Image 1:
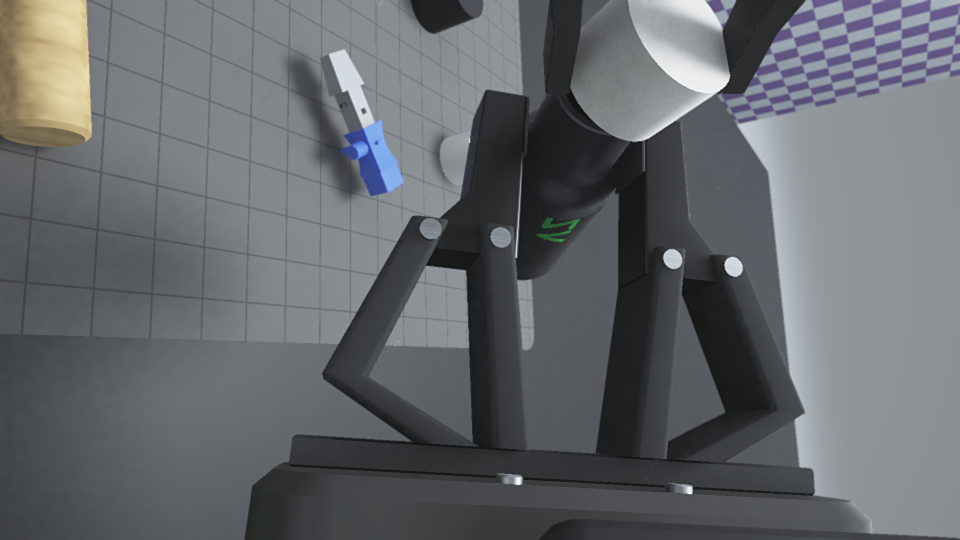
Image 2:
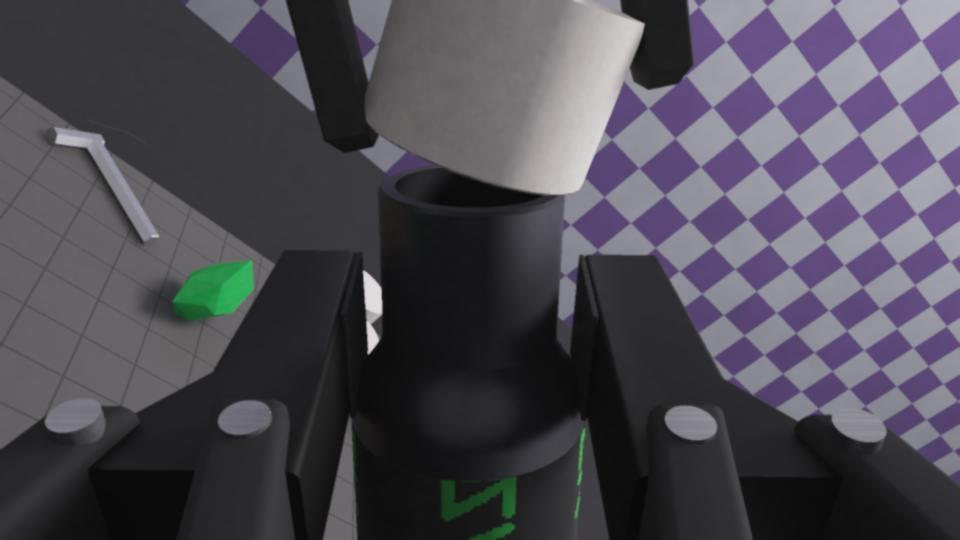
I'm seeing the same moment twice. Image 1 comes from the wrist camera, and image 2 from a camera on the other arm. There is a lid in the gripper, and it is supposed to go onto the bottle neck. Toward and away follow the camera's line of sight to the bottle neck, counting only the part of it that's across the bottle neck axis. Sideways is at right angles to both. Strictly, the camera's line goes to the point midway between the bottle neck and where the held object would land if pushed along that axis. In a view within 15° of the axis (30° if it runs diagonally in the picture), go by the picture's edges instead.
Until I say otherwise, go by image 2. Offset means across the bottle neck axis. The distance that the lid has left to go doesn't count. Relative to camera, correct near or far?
Far
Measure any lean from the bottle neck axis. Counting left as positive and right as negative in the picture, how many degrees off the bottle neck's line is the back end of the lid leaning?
-18°
